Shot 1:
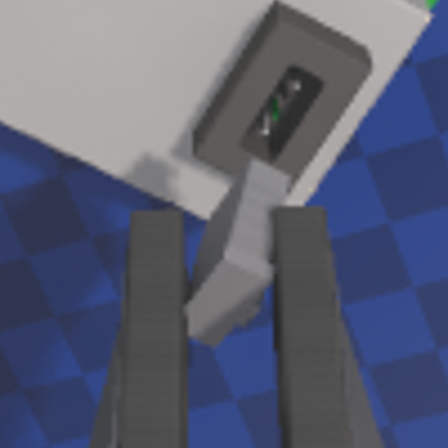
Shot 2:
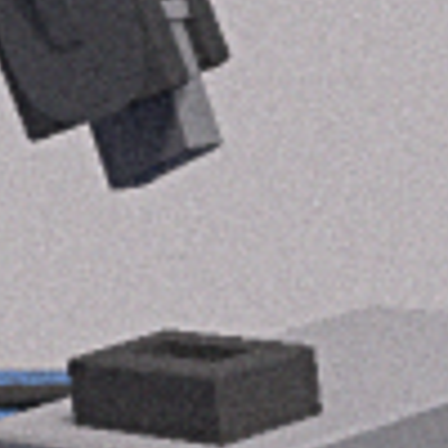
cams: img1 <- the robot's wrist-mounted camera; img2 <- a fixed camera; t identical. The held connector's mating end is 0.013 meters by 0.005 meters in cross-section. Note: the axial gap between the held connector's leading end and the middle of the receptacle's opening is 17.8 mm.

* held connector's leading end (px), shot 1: (248, 198)
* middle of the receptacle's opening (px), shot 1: (281, 114)
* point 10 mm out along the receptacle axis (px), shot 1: (286, 152)
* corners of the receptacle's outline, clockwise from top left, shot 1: (290, 62), (327, 81), (273, 164), (236, 146)
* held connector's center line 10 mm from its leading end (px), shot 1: (229, 265)
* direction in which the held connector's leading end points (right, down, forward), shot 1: [0.21, -0.66, 0.72]
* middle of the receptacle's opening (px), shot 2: (189, 350)
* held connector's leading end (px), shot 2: (167, 168)
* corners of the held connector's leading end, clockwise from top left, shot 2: (108, 193), (191, 149), (226, 144), (143, 187)
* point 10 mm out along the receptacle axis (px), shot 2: (178, 253)
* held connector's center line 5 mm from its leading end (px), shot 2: (151, 122)
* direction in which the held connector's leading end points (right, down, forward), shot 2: [0.32, 0.94, -0.11]
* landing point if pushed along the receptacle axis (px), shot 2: (187, 340)
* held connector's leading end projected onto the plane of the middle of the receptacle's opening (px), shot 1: (243, 127)
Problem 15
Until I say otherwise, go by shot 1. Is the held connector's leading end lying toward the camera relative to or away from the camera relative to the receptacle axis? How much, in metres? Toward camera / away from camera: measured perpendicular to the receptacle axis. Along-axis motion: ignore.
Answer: 0.0013 m away
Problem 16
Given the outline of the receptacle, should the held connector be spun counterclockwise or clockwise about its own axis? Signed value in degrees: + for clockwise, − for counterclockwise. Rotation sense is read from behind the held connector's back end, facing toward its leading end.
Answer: 4
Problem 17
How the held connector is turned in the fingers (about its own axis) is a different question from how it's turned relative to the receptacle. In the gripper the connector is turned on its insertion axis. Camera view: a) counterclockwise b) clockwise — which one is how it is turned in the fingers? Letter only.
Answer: b
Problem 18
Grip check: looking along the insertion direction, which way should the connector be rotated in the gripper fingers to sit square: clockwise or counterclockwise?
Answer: Counterclockwise
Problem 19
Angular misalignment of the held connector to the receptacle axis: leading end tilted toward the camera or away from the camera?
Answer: toward
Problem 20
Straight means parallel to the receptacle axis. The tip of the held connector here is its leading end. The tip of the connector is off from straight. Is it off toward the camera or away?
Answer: toward
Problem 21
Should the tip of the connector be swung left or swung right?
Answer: It should be swung left.
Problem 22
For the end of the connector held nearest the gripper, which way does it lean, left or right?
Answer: left
